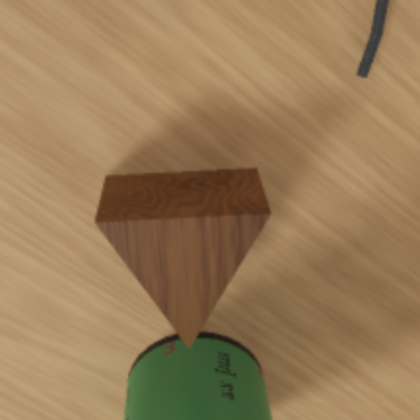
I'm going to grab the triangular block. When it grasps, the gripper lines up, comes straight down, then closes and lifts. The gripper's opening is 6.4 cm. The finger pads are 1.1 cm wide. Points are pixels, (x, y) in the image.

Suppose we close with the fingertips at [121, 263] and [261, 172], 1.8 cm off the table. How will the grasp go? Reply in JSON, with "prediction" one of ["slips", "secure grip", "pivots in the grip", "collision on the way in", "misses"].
{"prediction": "secure grip"}
